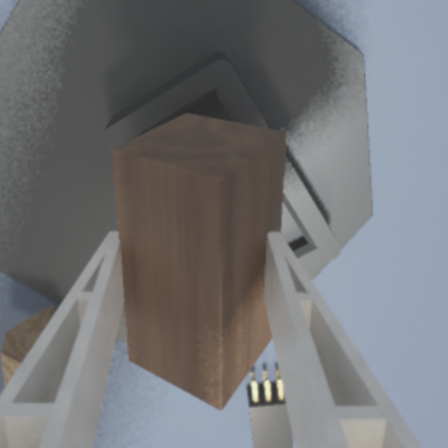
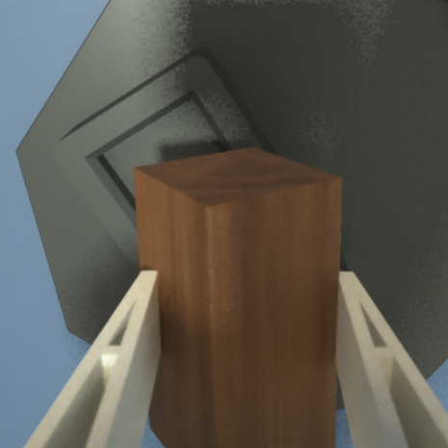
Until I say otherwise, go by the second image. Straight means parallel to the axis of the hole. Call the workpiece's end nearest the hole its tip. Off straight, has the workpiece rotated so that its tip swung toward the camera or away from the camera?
Away from the camera
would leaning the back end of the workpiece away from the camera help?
yes
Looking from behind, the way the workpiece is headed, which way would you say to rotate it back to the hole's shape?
Counterclockwise.
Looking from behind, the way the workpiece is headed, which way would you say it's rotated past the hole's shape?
Clockwise.
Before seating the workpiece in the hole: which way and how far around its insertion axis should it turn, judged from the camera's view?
counterclockwise 32°
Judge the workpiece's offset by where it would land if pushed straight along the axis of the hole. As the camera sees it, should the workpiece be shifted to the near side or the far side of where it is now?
the near side
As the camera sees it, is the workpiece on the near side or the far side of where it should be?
the far side
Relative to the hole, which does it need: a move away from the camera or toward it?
toward
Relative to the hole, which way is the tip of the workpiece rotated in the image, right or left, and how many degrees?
Left, 32 degrees
